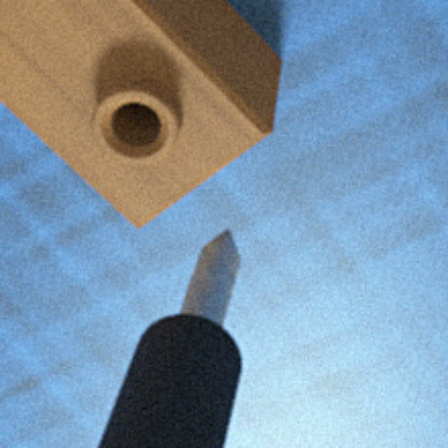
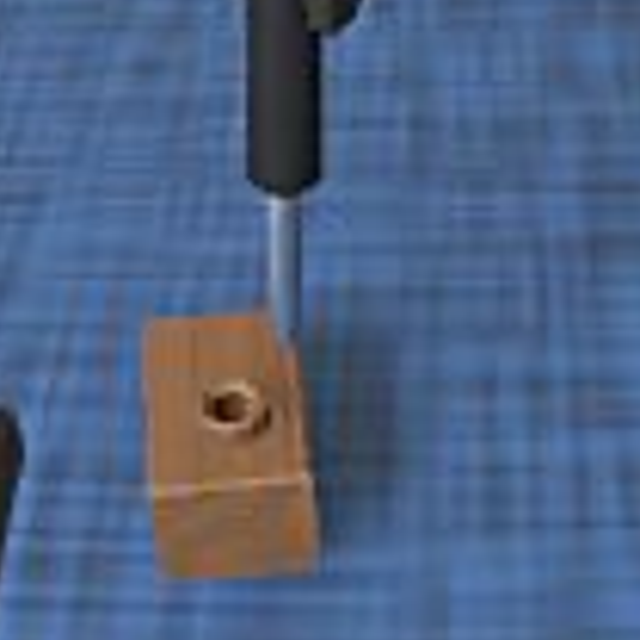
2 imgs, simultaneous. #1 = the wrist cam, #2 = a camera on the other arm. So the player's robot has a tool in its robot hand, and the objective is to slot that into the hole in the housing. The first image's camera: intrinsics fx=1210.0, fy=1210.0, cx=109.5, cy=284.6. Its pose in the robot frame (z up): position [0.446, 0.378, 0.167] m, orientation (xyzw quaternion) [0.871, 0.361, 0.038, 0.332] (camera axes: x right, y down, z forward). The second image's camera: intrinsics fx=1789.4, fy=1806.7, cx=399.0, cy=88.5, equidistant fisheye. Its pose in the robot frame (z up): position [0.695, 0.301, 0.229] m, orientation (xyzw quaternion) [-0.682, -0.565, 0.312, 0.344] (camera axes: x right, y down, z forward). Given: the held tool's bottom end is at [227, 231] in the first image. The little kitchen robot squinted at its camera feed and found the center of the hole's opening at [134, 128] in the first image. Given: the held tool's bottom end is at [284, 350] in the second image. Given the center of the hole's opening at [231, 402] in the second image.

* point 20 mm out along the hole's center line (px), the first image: [108, 211]
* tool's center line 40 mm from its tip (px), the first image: [171, 417]
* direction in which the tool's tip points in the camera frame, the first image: [0.21, -0.47, 0.86]
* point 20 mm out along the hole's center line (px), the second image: [218, 309]
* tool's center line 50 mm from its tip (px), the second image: [284, 43]
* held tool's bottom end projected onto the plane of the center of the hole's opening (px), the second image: [294, 445]
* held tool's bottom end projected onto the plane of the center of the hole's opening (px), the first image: [242, 145]
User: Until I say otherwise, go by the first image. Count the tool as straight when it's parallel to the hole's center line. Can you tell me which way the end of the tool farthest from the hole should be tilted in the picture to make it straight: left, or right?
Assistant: Right
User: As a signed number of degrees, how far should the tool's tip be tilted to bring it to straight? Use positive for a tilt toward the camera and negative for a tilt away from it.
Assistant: +9°
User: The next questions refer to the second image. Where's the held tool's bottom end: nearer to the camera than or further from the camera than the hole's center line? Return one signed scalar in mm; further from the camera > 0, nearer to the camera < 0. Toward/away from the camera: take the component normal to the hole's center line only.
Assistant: -11.4
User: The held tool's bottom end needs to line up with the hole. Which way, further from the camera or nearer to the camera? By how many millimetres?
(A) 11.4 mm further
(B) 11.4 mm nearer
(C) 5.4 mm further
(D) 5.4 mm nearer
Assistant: A
